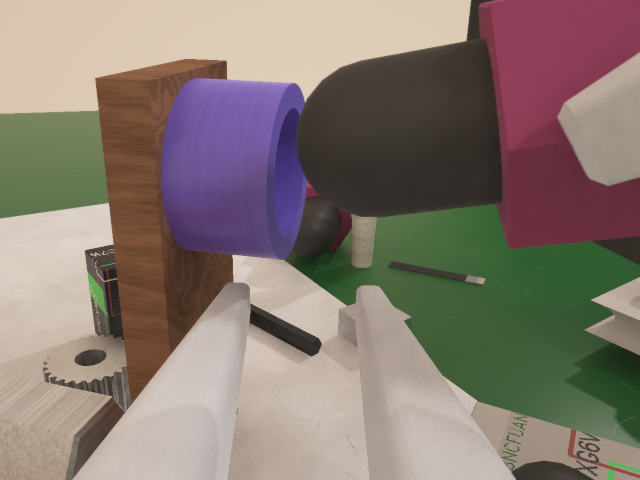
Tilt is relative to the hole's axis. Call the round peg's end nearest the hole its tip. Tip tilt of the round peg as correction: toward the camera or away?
As correction, the tip should be tilted 3° toward the camera.

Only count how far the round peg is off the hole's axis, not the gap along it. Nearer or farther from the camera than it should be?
nearer

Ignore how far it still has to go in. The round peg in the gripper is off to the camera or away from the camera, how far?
To the camera, 39.4 mm.

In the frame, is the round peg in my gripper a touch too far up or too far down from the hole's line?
up

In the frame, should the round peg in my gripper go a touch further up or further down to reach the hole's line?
down

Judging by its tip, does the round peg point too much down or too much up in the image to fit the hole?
down

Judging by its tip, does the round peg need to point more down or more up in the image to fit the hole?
up

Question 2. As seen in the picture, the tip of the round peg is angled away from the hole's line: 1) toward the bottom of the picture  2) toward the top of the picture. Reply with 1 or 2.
1
